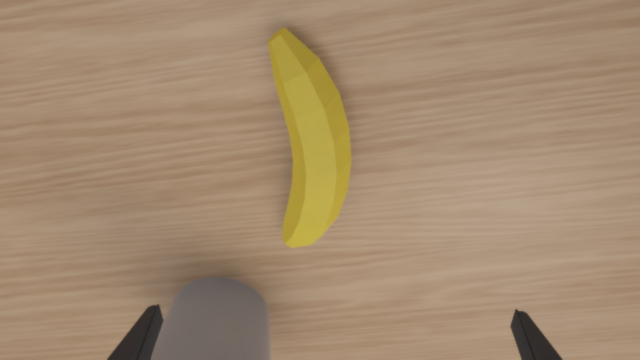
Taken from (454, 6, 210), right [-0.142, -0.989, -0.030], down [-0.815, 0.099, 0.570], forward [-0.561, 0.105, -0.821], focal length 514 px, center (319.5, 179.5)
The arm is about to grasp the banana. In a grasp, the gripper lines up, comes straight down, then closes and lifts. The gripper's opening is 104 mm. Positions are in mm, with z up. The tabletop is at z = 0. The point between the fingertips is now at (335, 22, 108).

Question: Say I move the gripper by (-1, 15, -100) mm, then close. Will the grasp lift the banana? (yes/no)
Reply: yes

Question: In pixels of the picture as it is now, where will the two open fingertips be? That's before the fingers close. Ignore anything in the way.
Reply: (191, 147) and (417, 148)

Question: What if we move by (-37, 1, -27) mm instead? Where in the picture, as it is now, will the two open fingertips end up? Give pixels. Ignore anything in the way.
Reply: (208, 322) and (481, 327)

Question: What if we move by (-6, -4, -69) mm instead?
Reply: (221, 190) and (474, 192)

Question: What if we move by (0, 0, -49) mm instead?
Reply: (198, 211) and (476, 213)

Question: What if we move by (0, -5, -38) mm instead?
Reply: (204, 227) and (496, 230)

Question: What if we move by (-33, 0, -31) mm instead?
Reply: (211, 305) and (483, 310)

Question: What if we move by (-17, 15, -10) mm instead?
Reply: (143, 325) and (454, 330)
